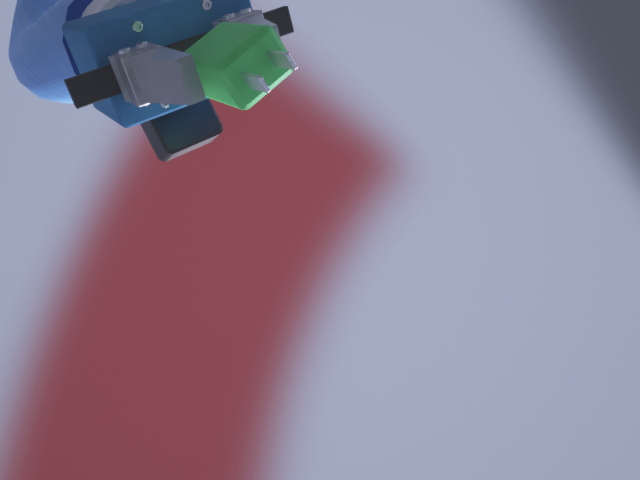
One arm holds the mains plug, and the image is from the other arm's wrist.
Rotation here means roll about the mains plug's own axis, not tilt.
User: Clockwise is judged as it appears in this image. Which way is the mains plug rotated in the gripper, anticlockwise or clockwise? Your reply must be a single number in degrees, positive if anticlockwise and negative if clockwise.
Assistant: 19
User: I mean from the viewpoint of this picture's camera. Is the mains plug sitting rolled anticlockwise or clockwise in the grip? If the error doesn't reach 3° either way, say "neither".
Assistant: anticlockwise
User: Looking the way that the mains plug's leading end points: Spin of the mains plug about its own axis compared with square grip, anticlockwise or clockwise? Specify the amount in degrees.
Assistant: 19° clockwise
